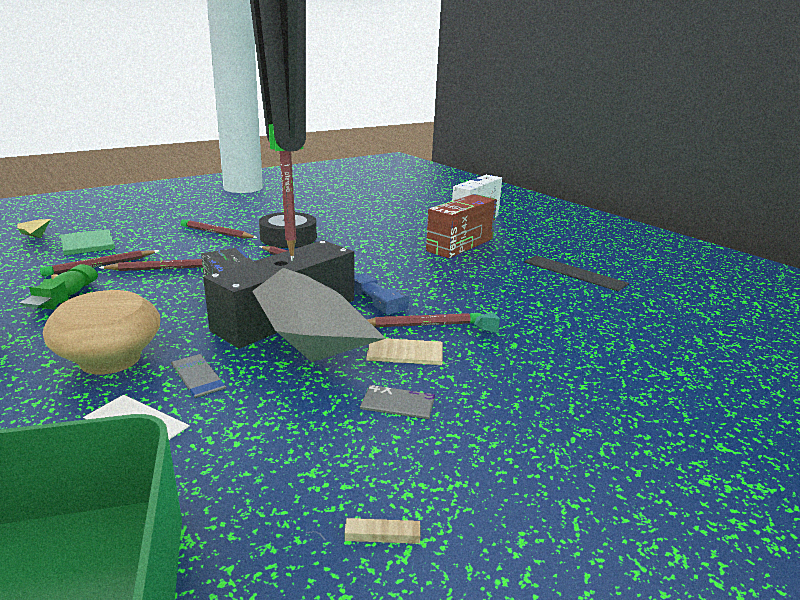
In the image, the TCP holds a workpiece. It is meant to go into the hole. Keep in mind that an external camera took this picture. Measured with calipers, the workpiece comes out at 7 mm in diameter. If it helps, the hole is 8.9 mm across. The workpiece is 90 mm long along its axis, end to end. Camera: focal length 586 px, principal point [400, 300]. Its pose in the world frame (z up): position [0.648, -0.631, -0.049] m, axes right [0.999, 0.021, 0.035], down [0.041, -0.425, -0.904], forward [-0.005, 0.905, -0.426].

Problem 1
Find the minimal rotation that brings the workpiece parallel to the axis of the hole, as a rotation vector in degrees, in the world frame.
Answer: [2, 1, 0]

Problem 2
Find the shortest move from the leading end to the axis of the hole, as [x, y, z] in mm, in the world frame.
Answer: [-9.4, 8.7, 0.0]

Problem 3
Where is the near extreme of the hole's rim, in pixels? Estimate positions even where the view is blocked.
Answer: [281, 265]

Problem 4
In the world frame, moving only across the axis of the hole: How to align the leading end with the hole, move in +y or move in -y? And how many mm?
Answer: +y, 8.7 mm

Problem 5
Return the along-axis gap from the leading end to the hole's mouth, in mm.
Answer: 5.5 mm

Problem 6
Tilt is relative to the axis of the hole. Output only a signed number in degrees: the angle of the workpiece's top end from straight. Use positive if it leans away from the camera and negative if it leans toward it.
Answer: 2

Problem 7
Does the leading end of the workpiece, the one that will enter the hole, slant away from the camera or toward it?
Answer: toward

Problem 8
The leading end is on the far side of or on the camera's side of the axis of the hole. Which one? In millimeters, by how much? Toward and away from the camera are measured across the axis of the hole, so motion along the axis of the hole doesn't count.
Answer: camera's side, 10.5 mm

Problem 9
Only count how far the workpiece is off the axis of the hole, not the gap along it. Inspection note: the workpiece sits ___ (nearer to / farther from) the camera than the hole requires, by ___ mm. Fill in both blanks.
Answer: Nearer to, 10.5 mm

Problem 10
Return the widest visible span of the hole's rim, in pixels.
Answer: 13 px

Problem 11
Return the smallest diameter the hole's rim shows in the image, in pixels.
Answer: 5 px

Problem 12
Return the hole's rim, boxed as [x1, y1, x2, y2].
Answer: [274, 260, 287, 265]

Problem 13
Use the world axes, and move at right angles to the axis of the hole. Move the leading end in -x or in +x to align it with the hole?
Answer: -x

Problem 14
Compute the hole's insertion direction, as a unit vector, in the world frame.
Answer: [0.00, 0.00, -1.00]

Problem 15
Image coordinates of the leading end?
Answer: [292, 260]

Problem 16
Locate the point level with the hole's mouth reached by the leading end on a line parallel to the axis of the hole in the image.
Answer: [292, 268]

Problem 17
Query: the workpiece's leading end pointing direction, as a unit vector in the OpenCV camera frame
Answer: [-0.01, 0.92, 0.39]

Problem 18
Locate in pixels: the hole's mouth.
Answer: [281, 263]

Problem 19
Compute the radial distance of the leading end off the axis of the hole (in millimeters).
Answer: 12.8 mm

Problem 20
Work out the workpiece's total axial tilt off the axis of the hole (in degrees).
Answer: 3 deg
